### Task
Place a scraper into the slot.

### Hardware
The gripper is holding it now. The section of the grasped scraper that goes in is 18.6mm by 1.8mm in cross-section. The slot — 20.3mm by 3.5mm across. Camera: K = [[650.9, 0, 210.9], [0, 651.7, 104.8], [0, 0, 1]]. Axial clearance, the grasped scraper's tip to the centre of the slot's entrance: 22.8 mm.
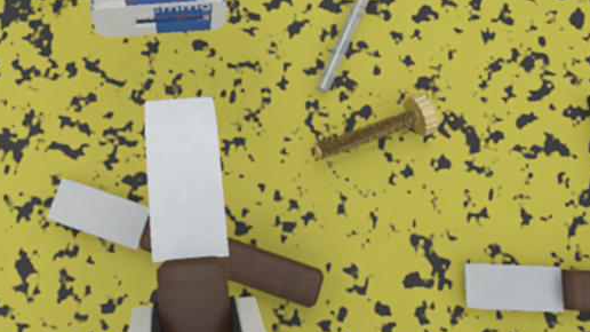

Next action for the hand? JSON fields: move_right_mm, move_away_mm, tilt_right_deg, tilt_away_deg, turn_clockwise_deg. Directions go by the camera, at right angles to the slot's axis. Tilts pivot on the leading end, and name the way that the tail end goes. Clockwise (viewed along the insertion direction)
{"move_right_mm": 0.0, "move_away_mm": 0.0, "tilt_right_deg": 0, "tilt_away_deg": 0, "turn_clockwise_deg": 0}
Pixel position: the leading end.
(178,99)
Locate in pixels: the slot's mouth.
(173,21)
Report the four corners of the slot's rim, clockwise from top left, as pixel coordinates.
(135,20), (209,15), (209,21), (136,26)
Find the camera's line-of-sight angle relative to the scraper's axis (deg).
71
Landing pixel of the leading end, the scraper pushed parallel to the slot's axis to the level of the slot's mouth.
(173,21)
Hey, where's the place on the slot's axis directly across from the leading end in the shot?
(178,99)
